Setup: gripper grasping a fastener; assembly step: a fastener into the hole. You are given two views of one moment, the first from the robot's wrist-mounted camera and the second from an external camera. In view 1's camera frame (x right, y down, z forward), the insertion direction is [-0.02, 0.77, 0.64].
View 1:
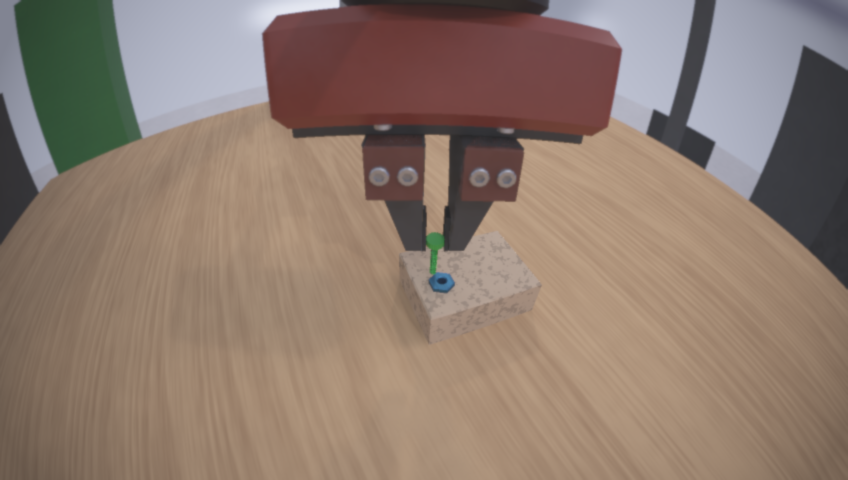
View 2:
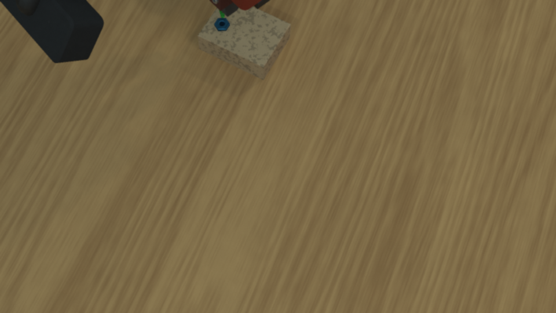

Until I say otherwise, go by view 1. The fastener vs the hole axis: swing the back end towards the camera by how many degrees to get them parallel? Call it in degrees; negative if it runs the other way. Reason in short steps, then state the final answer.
Tip at (432, 272)
20 mm back along its center line: (435, 240)
If it were straight, that would be at (434, 236)
The difference has a component of 4.3 px nearer to the camera
At about 1.63 px/mm, that's 4.3 / 1.63 = 2.6 mm
Its back end leans asin(2.6 / 20) = 7° that way, so its tip points further from the camera
Answer: -7
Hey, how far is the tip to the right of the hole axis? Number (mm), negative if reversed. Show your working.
Tip at (432, 272), hole at (441, 280)
Gap along the axis ≈ 0.7 mm
Pushed straight in, it lands at (432, 273)
Its miss has a component of 9.7 px to the left
Scale that way ≈ 2.34 px/mm
Offset = 9.7 / 2.34 = 4.1 mm
Answer: -4.1
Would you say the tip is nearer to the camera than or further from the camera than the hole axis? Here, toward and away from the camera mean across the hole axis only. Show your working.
View 1: tip at (432, 272), hole at (441, 280)
View 2: tip at (222, 16), hole at (221, 23)
Let g be the gap along the axis, d the offset away from view 1's camera, and s the offset to the right in view 1
s ≈ -4.2 mm
In view 1 it looks 3.1 mm out along the axis: 0.69 g + 0.72 d + 0.02 s = 3.1
In view 2 it looks 1.1 mm across the axis (right is positive): 0.86 d + 0.51 s = 1.1
Solving: g = 0.7 mm, d = 3.8 mm
Answer: further
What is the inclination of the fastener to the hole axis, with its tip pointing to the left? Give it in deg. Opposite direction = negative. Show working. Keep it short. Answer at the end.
Tip at (432, 272)
20 mm back along its center line: (435, 240)
If it were straight, that would be at (434, 236)
The difference has a component of 0.7 px to the right
At about 2.57 px/mm, that's 0.7 / 2.57 = 0.3 mm
Its back end leans asin(0.3 / 20) = 1° that way, so its tip points to the left
Answer: 1
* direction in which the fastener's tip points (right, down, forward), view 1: [-0.03, 0.68, 0.73]
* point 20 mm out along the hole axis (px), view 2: (220, 7)
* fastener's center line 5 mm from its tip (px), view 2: (221, 12)
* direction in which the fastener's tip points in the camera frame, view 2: [0.07, 0.32, 0.95]
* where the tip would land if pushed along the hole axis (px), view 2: (222, 16)
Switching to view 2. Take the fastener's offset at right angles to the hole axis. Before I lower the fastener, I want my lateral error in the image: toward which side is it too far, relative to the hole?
The right.
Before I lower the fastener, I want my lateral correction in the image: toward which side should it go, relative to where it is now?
The left.
